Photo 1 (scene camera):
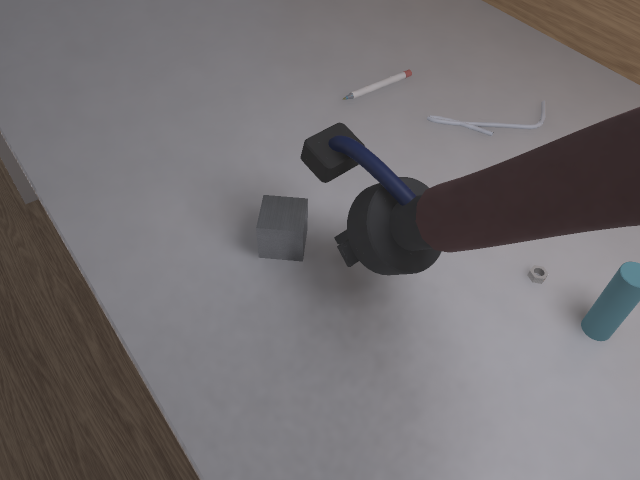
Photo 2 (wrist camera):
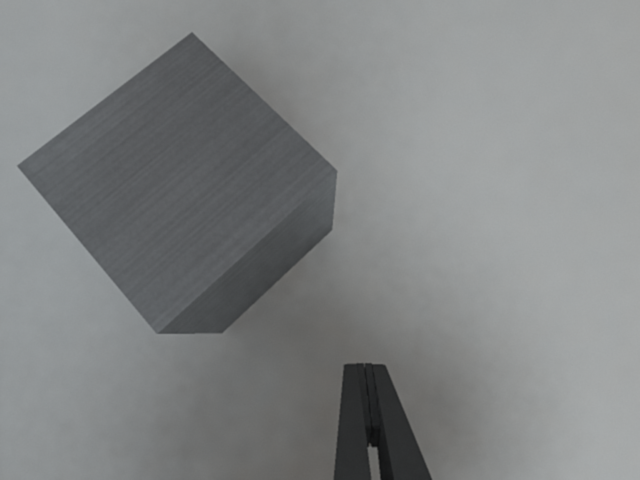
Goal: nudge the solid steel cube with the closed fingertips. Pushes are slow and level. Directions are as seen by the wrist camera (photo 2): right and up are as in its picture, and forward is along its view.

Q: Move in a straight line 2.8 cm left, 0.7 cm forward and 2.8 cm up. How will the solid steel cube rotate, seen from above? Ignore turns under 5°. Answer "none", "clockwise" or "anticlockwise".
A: none
